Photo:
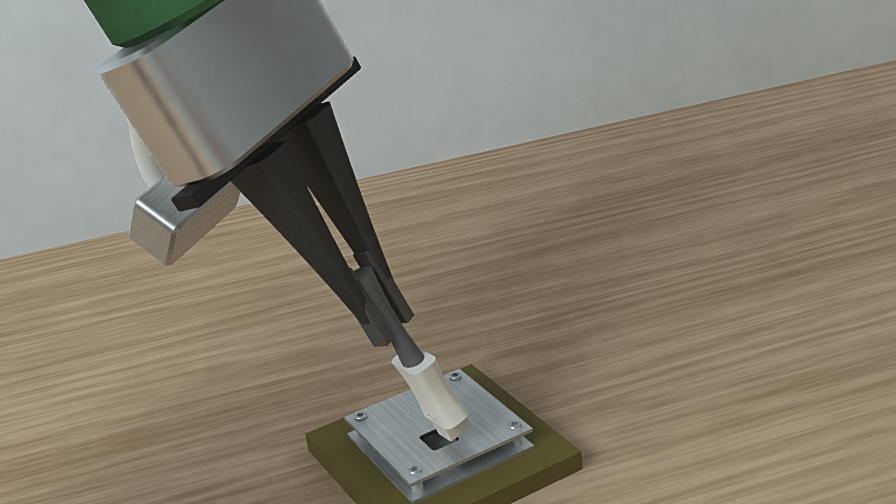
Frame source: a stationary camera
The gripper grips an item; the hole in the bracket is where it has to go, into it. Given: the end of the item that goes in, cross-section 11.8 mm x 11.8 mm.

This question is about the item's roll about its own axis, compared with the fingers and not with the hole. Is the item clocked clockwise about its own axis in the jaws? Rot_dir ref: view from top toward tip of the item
yes
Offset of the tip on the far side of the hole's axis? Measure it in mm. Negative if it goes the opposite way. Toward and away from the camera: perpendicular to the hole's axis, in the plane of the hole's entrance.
-3.7
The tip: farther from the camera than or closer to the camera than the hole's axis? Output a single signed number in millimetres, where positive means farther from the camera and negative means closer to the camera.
-3.7
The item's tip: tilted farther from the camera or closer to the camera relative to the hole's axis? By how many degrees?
closer, 5°
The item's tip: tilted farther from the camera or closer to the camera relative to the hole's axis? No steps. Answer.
closer
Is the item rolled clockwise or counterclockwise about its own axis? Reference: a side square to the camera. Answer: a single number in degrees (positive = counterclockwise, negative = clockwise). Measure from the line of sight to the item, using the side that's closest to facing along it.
+14
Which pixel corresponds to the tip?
(455, 430)
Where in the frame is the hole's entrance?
(439, 438)
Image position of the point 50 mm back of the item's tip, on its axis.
(399, 337)
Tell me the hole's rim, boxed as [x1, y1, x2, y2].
[420, 426, 458, 450]
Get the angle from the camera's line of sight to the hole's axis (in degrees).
54°
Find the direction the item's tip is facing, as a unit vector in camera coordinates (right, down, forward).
[0.46, 0.81, 0.36]
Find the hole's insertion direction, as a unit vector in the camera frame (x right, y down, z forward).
[0.10, 0.88, 0.46]
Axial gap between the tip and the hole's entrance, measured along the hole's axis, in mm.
5.6 mm
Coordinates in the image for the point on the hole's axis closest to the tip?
(437, 427)
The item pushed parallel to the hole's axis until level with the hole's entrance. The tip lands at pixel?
(457, 440)
